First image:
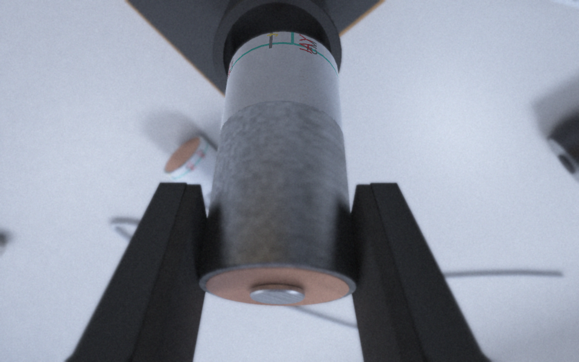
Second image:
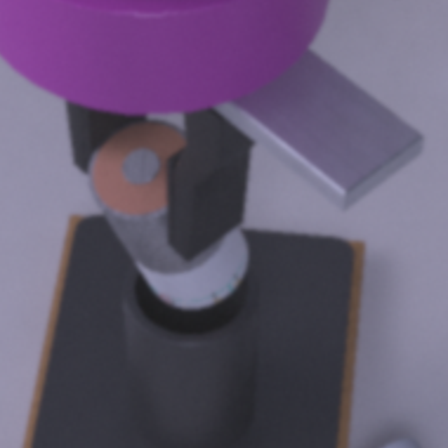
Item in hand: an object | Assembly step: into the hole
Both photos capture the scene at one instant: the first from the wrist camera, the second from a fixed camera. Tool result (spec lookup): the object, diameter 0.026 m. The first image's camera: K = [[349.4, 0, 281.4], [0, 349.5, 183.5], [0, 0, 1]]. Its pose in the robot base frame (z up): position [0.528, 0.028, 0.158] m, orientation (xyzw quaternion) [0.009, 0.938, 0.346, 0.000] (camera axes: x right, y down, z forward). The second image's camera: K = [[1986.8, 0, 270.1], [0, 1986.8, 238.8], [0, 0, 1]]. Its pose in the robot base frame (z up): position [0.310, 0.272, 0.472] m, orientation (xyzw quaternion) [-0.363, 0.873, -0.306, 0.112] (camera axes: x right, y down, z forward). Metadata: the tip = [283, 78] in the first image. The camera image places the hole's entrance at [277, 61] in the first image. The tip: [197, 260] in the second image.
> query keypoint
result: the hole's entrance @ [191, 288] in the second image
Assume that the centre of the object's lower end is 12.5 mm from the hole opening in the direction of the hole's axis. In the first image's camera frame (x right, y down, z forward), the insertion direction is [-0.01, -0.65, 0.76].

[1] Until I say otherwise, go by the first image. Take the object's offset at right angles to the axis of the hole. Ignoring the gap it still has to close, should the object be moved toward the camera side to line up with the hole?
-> No
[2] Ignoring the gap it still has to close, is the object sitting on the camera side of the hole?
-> Yes
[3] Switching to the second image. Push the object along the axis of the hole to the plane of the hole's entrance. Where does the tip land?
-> [197, 290]
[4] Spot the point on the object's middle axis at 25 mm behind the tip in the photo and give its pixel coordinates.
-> [171, 216]
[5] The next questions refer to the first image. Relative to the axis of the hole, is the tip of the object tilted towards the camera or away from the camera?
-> towards
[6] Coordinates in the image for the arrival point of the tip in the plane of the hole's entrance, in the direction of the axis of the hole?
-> [282, 59]
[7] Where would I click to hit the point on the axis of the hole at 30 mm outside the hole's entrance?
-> [276, 118]
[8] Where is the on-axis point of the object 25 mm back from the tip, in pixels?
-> [280, 165]
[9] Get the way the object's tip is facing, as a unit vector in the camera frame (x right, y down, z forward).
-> [0.02, -0.86, 0.52]
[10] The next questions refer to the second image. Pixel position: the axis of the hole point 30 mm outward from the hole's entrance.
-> [190, 215]
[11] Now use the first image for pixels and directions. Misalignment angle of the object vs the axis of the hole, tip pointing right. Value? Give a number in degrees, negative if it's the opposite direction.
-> 2
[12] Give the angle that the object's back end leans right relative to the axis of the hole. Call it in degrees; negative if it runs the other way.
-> -2
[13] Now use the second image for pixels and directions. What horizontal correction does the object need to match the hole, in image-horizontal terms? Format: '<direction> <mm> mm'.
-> left 1.5 mm
